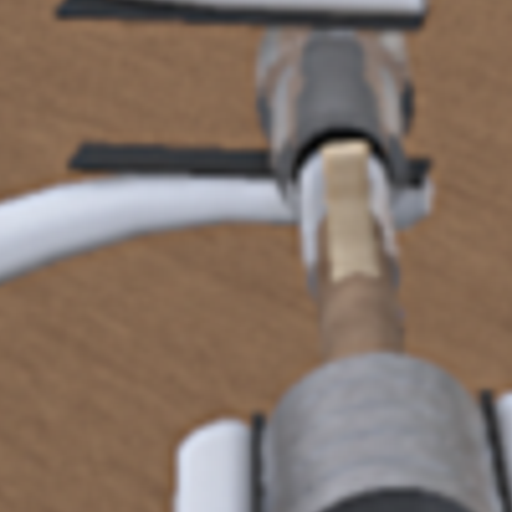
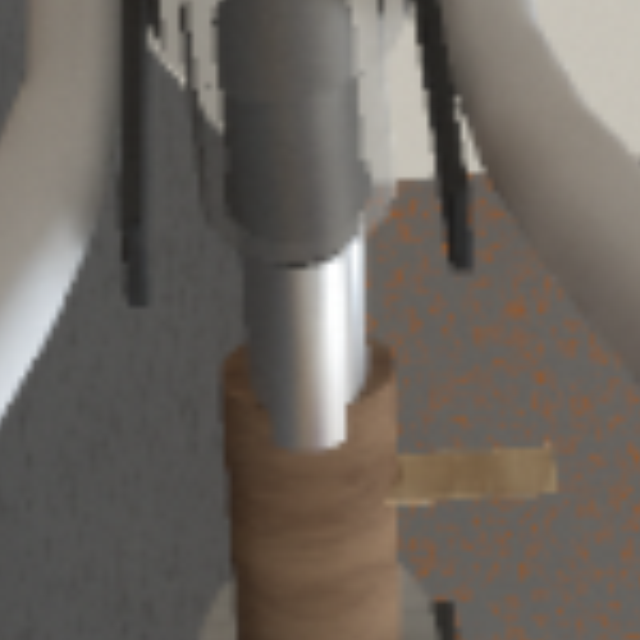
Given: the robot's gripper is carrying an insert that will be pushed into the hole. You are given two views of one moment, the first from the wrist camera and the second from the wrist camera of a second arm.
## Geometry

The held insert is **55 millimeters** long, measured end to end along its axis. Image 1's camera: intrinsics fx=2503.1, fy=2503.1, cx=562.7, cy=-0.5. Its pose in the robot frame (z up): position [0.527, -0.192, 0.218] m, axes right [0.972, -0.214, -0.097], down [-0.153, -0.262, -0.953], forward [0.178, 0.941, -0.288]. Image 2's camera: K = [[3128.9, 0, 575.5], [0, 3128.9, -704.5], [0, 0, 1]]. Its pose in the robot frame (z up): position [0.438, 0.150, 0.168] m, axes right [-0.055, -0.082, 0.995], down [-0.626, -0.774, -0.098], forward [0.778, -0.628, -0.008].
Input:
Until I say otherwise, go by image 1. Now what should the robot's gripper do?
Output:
It's lined up and straight, so push it straight in.
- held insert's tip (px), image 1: [342, 184]
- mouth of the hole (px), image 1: [341, 171]
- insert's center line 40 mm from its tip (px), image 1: [374, 449]
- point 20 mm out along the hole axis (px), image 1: [349, 280]
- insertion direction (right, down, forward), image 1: [-0.11, -0.35, 0.93]
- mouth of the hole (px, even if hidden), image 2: [297, 185]
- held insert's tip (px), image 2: [301, 220]
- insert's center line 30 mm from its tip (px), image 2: [314, 545]
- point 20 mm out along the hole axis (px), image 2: [318, 417]
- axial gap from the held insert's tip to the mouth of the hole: 2.8 mm
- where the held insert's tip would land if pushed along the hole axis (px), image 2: [298, 185]
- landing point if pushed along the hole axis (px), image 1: [341, 170]
